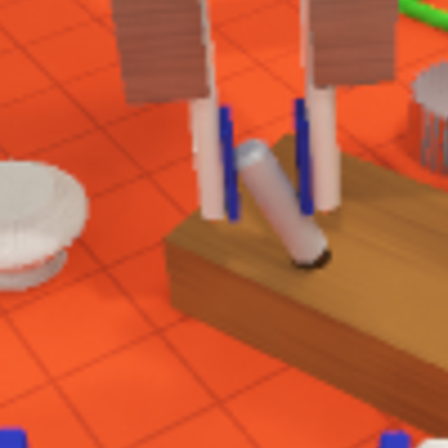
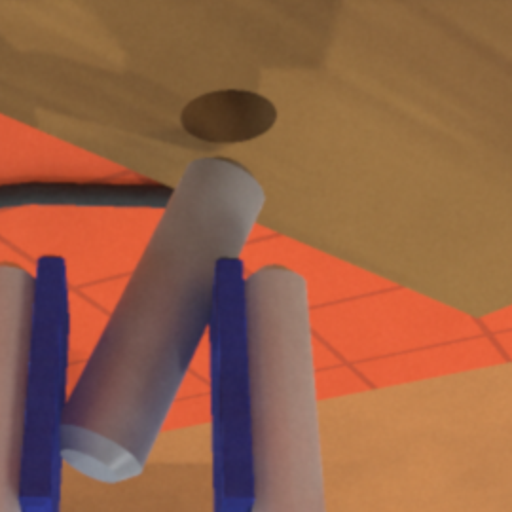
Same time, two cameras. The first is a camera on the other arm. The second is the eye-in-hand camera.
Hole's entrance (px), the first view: x=310, y=256
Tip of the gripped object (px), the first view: x=312, y=253
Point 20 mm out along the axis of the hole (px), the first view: x=308, y=181
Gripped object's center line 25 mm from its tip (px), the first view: x=257, y=166
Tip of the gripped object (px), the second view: x=230, y=174
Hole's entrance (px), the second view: x=228, y=117
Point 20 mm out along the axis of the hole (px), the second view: x=239, y=320
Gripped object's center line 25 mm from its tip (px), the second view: x=115, y=412
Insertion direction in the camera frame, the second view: [-0.03, -0.84, 0.55]
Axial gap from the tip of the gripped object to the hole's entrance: 3.9 mm
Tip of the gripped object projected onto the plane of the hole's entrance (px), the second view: x=228, y=138
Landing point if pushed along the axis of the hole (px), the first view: x=313, y=267
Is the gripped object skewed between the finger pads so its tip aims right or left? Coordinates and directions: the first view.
Right
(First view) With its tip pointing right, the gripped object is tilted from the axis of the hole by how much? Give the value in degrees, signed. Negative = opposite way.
25
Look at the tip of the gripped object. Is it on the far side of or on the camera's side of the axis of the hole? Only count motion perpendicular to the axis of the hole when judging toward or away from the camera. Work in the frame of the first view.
Camera's side
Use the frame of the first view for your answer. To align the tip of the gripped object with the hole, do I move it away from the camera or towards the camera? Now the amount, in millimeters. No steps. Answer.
Away, 3.5 mm
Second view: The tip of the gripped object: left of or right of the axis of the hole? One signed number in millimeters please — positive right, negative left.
-0.1
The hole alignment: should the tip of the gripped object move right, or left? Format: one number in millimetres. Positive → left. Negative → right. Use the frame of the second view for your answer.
-0.1
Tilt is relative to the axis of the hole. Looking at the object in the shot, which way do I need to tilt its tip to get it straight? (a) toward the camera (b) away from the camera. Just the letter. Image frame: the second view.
a
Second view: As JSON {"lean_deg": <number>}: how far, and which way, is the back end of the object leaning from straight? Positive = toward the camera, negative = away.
{"lean_deg": 4}
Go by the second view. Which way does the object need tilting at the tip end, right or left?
Left
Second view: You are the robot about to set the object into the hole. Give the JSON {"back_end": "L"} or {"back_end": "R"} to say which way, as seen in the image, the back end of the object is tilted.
{"back_end": "L"}
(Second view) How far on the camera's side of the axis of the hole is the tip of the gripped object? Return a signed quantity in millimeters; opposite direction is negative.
-3.5
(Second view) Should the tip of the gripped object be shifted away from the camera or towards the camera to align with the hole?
Towards
